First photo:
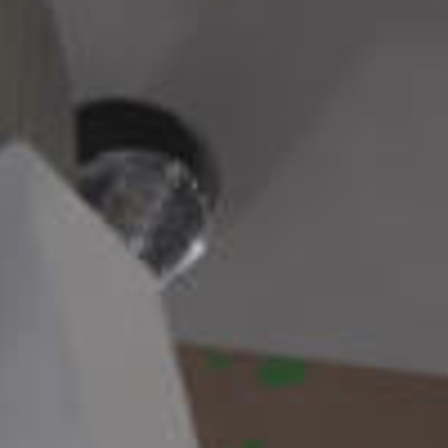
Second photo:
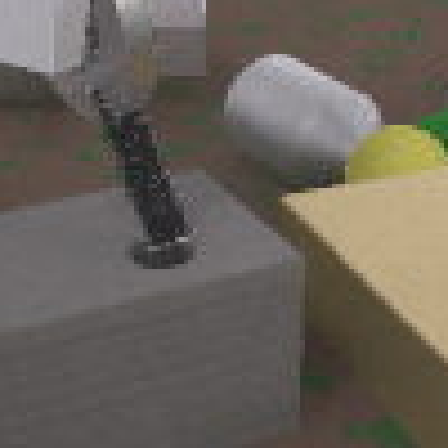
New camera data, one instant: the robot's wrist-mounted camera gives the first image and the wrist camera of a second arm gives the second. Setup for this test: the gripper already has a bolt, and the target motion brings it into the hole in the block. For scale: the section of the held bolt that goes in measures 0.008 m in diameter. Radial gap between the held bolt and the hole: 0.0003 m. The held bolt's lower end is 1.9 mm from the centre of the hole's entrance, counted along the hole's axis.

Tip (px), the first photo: (139, 220)
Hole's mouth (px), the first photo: (123, 174)
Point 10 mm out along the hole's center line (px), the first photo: (95, 290)
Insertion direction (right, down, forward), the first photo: [0.22, -0.61, 0.76]
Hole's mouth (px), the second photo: (160, 252)
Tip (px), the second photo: (171, 243)
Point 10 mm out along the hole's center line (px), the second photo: (159, 192)
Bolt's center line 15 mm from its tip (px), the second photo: (135, 149)
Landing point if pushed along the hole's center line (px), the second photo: (171, 254)
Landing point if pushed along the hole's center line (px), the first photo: (144, 198)

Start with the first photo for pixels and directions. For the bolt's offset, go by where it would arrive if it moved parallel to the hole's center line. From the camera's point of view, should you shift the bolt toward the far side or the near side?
The near side

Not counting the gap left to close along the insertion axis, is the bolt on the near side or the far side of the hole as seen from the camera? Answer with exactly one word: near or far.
far

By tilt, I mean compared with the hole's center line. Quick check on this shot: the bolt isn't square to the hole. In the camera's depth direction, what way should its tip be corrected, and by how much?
Toward the camera, 27°

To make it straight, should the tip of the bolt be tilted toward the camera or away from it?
The tip should be tilted 27° toward the camera.

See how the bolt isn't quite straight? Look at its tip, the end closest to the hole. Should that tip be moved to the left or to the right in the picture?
Left

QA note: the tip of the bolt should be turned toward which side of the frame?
Left

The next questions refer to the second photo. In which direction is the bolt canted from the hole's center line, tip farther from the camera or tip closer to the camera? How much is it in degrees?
22 degrees closer
